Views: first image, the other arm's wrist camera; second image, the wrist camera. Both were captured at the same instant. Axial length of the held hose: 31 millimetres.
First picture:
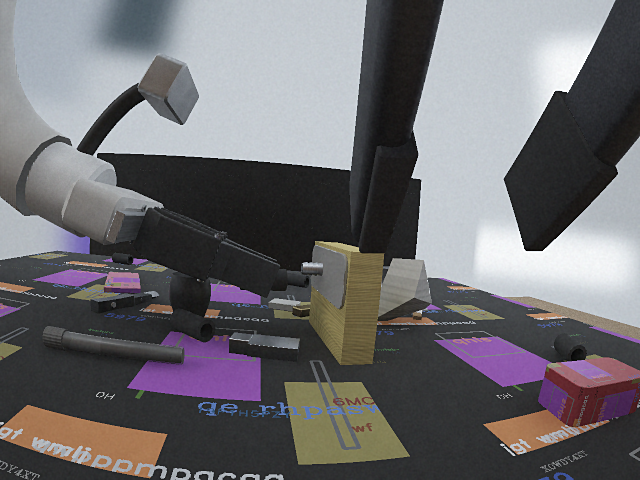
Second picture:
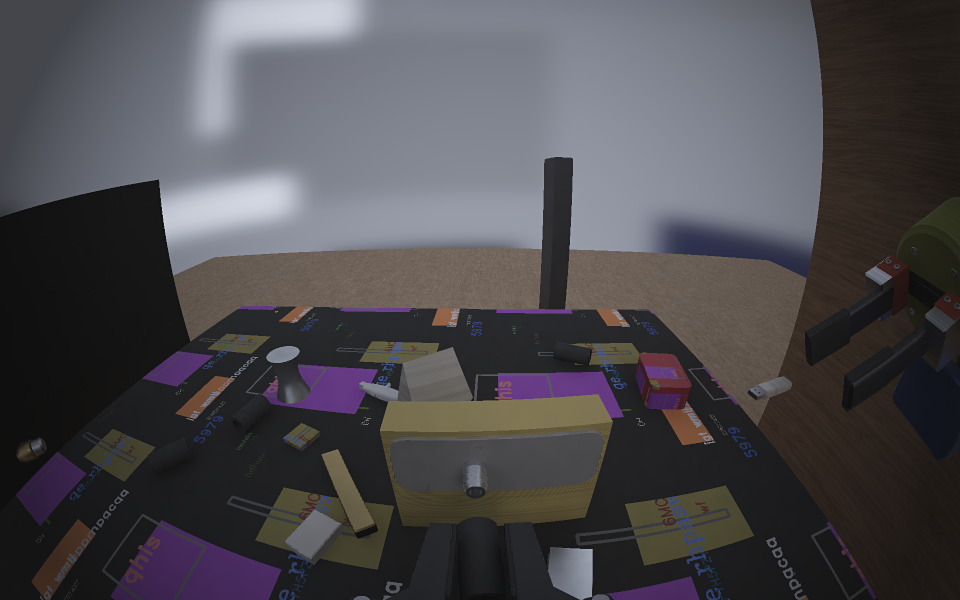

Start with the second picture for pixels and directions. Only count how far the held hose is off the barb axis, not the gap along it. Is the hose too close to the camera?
No.
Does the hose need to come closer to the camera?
Yes.
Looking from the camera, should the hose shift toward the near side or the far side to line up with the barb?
Near side
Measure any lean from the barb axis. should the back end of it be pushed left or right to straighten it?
left
